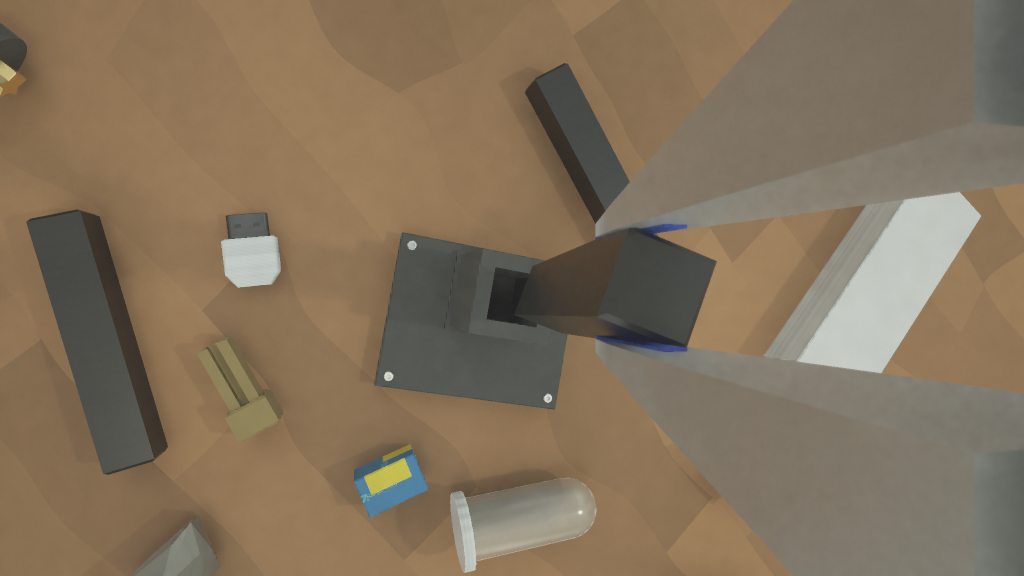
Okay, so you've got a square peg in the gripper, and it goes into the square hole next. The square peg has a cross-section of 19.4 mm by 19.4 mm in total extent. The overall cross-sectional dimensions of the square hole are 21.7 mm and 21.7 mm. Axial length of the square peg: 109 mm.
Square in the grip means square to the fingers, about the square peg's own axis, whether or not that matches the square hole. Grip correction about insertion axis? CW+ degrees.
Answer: -21°

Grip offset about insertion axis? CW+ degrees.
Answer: +21°

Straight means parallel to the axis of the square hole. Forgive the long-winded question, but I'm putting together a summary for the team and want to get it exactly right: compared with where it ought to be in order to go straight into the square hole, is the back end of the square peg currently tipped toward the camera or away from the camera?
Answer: Toward

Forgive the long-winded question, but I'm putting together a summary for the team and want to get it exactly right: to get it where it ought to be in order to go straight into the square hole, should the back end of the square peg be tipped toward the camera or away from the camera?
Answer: Away

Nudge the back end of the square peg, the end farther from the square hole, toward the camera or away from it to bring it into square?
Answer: Away from it

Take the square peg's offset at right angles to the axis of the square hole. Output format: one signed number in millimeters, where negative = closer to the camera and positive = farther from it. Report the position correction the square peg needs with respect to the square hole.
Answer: -5.2

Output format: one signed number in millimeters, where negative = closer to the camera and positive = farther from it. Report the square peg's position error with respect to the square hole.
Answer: 5.2

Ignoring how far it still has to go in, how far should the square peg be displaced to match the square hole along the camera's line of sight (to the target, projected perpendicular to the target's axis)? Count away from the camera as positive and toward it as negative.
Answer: -5.2 mm

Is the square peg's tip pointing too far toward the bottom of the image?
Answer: Yes

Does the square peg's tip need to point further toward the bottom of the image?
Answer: No

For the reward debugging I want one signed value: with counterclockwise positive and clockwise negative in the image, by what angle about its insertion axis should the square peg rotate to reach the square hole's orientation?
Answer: 11°

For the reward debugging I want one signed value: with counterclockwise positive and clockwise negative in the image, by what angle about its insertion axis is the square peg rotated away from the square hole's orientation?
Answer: -11°
